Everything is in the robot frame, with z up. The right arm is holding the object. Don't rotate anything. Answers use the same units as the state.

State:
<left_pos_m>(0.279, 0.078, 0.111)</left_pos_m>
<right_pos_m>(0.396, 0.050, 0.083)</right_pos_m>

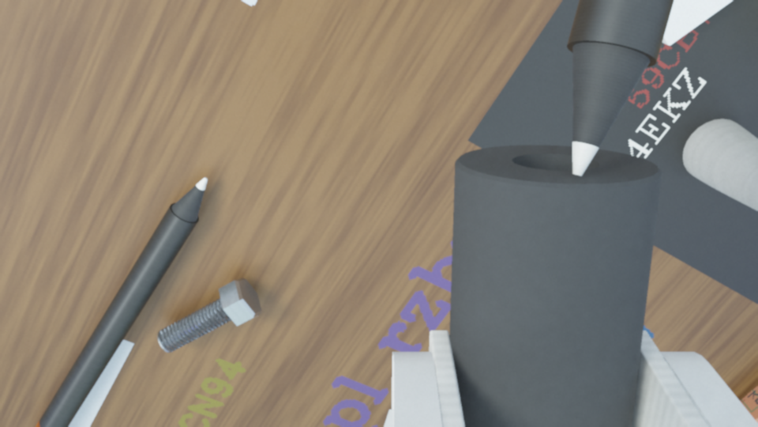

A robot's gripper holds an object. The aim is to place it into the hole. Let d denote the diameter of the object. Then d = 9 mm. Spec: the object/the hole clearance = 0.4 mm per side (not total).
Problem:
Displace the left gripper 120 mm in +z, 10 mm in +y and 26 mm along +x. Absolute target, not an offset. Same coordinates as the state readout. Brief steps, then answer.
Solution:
Now at (0.279, 0.078, 0.111)
Move by (0.026, 0.010, 0.120)
x: 0.279 + 0.026 = 0.305
y: 0.078 + 0.010 = 0.088
z: 0.111 + 0.120 = 0.231
Final answer: (0.305, 0.088, 0.231)
